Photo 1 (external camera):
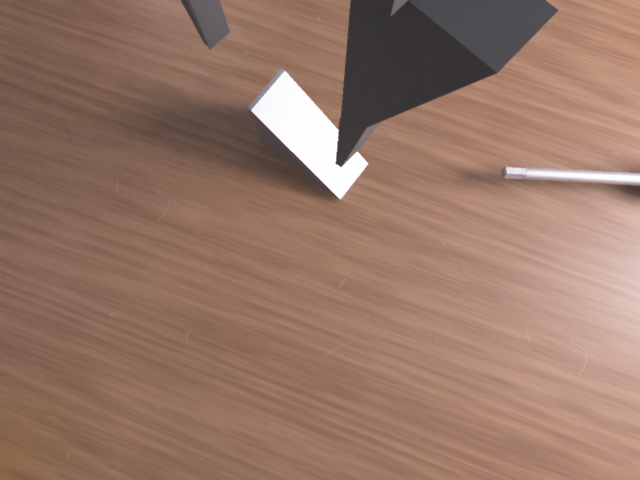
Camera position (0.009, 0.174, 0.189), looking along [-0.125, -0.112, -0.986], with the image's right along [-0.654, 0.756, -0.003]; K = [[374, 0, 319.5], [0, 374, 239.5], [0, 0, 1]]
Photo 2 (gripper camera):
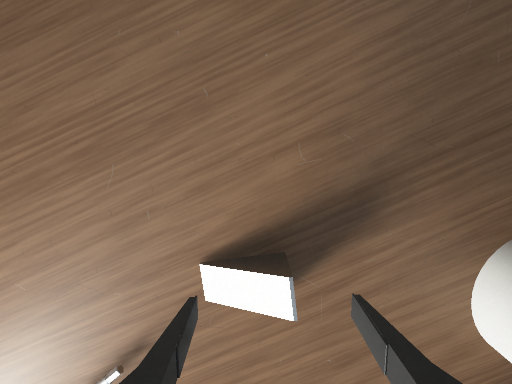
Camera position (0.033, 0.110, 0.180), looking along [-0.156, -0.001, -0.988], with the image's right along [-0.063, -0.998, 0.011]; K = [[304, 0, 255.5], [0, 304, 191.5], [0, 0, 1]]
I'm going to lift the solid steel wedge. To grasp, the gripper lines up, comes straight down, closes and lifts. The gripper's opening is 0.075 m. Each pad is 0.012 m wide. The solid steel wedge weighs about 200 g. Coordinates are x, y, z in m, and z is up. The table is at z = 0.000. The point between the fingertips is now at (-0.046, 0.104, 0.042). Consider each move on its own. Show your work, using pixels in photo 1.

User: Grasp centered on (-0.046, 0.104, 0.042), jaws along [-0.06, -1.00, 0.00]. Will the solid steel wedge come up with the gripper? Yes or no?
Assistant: Open fingertips: (220, 41) and (345, 153)
Their height above the table: 0.042 m
Way in: clear.
Between the pads: nothing. They close 0.006 m short of it.
Answer: No

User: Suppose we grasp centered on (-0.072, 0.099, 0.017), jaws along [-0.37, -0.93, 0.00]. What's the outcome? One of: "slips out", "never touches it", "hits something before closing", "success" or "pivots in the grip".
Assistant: Open fingertips: (280, 20) and (349, 142)
Their height above the table: 0.017 m
Way in: clear.
The fingers overlap it by 0.004 m from their tips.
They meet a corner or a slope.
That's too steep for friction to hold.
Answer: slips out
